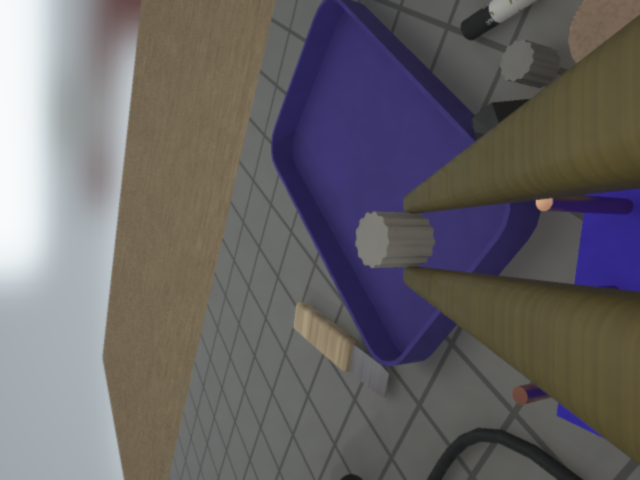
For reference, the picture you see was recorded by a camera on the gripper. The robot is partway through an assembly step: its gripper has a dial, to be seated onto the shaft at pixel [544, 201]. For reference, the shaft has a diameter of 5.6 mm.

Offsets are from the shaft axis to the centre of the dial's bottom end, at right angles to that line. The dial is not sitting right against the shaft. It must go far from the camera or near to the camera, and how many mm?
Near to the camera, by 25 mm.
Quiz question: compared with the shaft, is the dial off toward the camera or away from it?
Away from it
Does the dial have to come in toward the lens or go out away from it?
in
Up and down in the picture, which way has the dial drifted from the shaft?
Down
